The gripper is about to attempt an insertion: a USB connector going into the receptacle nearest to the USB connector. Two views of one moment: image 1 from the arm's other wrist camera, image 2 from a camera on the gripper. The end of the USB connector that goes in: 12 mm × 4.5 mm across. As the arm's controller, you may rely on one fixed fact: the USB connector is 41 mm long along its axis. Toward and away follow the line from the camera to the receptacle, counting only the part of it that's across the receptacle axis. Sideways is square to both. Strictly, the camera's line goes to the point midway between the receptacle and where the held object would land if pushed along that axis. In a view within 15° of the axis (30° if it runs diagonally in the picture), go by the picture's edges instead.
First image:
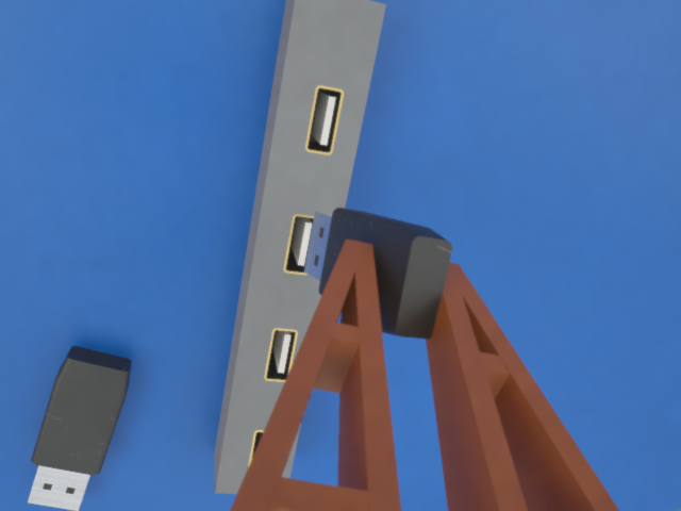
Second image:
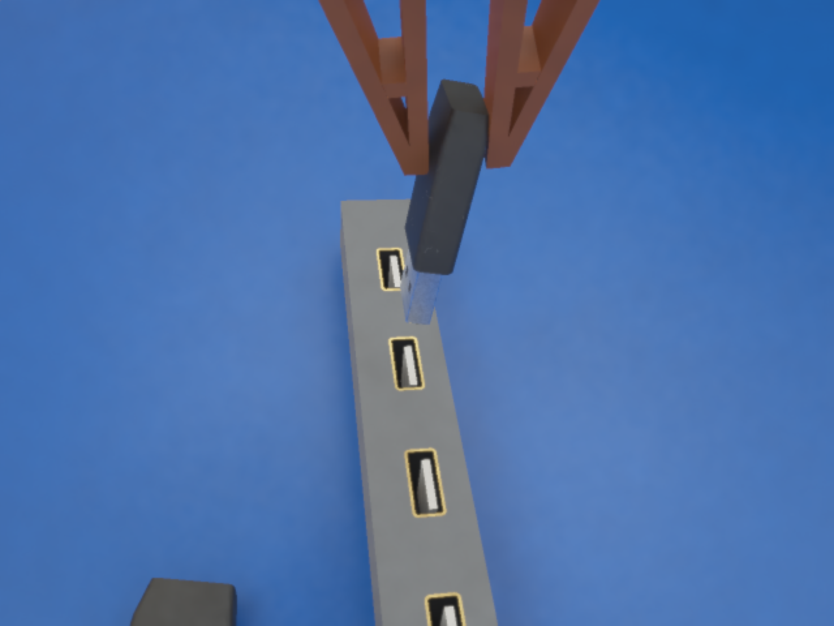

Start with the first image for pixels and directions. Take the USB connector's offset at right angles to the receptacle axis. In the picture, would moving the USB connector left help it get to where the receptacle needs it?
Yes
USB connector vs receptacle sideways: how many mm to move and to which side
3.5 mm, left
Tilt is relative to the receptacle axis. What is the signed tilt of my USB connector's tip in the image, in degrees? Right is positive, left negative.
-13°
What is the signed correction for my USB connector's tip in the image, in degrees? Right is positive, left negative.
13°
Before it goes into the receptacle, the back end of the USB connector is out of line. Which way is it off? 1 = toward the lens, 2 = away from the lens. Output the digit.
1
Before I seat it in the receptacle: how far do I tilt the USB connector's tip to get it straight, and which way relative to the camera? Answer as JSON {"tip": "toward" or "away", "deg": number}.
{"tip": "toward", "deg": 4}
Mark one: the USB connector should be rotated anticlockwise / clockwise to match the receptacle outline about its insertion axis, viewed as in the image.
anticlockwise
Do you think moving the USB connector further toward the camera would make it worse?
Yes
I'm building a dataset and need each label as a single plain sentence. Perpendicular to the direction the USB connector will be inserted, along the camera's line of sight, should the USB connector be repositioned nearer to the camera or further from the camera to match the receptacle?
It should be repositioned further from the camera.
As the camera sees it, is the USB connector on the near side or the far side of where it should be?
the near side
